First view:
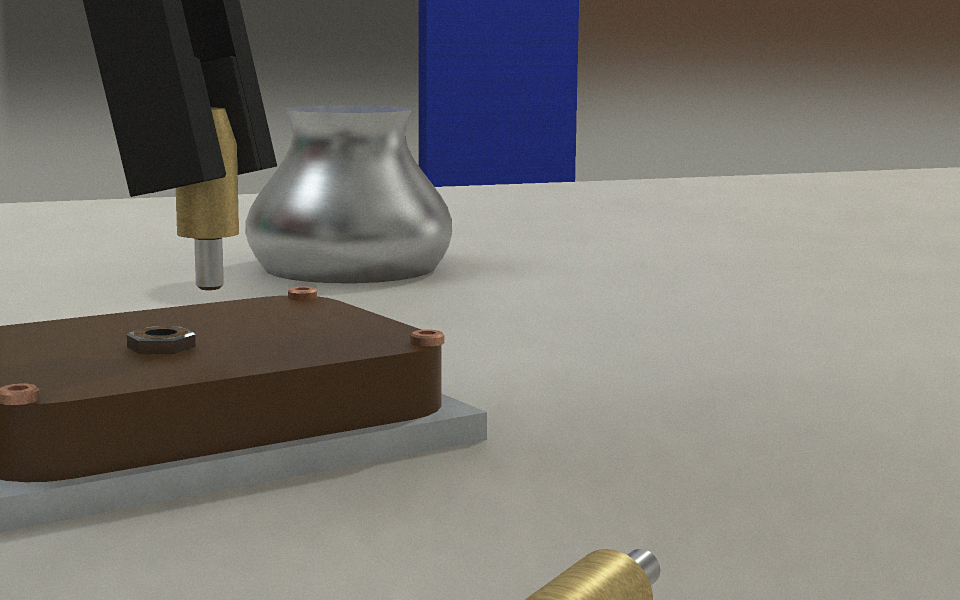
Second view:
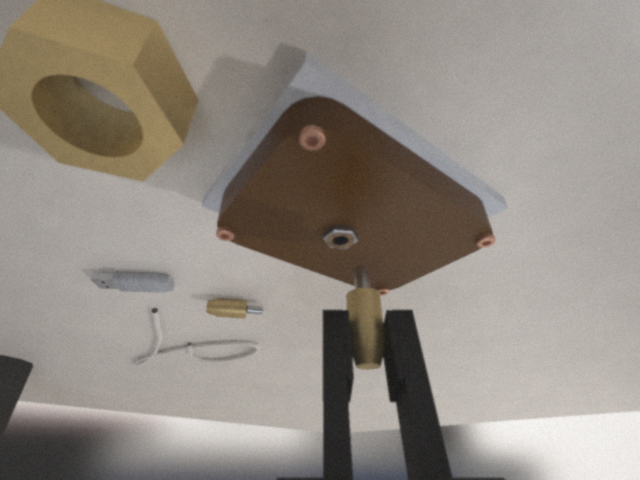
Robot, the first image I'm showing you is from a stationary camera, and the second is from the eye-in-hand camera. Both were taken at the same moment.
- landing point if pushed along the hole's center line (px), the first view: [211, 327]
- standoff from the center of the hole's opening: 8 mm
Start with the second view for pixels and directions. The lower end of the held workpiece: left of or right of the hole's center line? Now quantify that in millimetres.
right, 7 mm
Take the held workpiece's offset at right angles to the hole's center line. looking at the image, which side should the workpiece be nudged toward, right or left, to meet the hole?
left
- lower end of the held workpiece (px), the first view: [209, 288]
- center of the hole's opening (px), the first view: [160, 332]
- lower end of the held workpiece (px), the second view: [361, 268]
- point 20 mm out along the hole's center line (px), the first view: [157, 231]
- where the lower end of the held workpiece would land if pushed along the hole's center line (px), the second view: [359, 250]
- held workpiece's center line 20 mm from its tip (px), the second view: [364, 319]
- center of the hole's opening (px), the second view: [340, 240]
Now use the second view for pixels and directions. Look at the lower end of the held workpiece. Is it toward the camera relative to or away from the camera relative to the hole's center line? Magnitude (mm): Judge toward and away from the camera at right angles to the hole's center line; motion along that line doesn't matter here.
away, 7 mm
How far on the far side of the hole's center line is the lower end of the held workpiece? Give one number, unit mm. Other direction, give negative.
7
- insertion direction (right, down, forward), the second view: [0.00, -0.83, 0.56]
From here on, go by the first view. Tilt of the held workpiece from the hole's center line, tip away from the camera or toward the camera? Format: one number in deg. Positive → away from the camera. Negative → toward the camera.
0.0
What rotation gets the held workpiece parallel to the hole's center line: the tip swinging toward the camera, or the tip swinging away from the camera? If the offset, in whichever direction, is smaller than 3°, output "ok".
ok
